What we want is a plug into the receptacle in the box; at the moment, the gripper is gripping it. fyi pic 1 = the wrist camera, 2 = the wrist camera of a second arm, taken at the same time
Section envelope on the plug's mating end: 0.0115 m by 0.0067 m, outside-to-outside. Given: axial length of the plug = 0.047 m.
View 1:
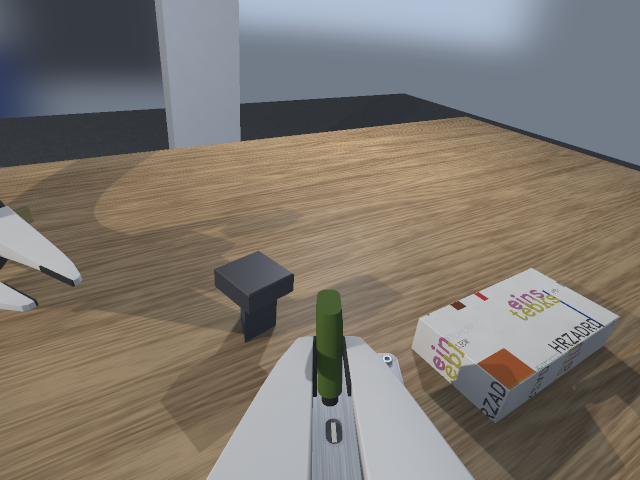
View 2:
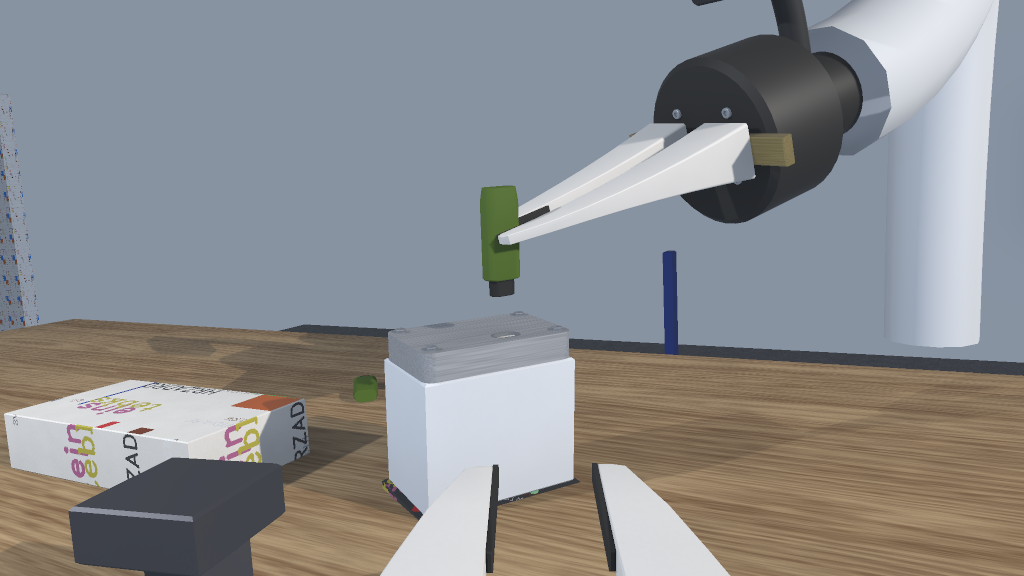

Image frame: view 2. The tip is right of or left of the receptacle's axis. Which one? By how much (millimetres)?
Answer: Left, 1.5 mm

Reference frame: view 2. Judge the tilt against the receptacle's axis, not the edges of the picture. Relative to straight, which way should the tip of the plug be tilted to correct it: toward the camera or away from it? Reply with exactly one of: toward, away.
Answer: toward

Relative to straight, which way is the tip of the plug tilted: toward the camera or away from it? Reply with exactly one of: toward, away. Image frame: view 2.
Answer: away

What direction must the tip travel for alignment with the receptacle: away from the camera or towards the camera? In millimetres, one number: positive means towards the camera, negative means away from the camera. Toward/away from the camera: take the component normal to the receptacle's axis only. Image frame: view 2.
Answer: -3.0

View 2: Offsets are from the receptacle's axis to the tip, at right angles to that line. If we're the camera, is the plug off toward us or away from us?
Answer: toward us

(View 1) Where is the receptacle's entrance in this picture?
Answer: (333, 430)

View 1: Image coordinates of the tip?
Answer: (329, 395)

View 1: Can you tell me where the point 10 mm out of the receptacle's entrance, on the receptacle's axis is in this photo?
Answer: (334, 415)

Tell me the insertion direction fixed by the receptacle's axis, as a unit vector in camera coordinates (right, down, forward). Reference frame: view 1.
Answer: [0.01, 0.87, 0.50]

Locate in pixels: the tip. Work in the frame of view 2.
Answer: (502, 294)

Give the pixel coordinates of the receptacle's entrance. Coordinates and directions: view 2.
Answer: (505, 334)

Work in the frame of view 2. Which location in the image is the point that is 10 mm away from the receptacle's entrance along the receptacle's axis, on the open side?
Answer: (505, 313)

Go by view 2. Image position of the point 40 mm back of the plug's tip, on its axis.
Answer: (499, 203)

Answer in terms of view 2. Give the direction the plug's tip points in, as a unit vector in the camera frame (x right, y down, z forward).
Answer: [0.03, 0.97, 0.23]

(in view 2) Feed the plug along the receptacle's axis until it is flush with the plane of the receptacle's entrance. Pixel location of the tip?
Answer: (502, 336)

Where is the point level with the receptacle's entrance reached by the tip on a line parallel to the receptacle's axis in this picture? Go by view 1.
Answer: (329, 425)

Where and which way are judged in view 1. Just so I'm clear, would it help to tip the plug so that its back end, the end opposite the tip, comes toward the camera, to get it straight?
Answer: Yes

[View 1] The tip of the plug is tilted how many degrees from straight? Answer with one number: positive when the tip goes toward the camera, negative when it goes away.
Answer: +2°
